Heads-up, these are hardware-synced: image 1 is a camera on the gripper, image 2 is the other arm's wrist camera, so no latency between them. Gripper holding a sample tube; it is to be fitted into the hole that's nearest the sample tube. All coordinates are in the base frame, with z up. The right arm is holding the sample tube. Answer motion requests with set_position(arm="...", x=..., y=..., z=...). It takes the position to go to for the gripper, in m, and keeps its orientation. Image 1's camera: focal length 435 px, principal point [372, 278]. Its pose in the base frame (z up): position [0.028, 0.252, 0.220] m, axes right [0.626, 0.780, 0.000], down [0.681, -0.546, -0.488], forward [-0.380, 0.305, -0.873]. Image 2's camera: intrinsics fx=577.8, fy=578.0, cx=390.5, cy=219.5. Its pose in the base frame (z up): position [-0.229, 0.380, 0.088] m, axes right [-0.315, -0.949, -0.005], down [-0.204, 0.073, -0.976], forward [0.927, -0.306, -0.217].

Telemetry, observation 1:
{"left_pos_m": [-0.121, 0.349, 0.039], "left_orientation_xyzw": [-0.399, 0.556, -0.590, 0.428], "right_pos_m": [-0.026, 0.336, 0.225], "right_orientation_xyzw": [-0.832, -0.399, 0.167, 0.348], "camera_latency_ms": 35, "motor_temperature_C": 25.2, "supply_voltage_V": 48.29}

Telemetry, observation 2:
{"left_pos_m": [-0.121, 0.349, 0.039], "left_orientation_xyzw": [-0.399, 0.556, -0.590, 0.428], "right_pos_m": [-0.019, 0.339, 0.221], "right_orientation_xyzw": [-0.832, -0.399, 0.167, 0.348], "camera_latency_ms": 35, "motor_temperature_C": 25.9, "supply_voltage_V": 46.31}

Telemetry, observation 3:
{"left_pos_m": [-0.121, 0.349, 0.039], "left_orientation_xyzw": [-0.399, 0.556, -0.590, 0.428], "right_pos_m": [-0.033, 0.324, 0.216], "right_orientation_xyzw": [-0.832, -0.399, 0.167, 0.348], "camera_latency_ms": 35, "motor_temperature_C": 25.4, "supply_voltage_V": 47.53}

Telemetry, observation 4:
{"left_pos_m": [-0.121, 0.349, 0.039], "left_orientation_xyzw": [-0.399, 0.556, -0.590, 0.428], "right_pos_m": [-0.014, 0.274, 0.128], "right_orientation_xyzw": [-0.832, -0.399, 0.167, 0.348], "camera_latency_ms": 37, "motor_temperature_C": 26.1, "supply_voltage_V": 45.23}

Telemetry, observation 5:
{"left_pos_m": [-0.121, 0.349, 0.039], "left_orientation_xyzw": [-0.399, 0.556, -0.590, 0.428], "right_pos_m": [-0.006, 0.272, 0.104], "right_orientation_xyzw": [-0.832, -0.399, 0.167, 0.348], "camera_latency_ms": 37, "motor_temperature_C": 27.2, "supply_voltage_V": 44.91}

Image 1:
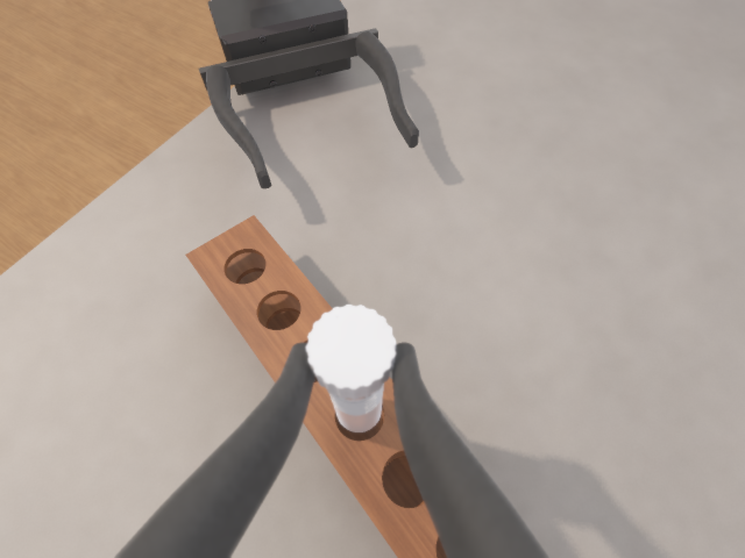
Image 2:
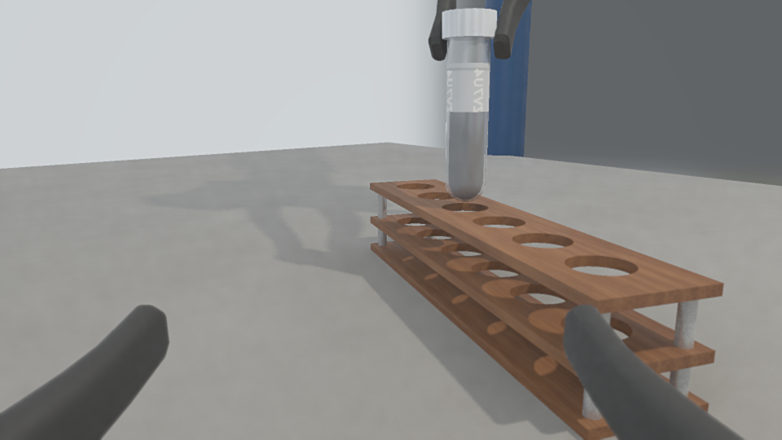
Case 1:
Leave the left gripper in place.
set_position(arm="left", x=-0.121, y=0.349, z=0.039)
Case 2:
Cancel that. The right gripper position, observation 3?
[-0.033, 0.324, 0.216]
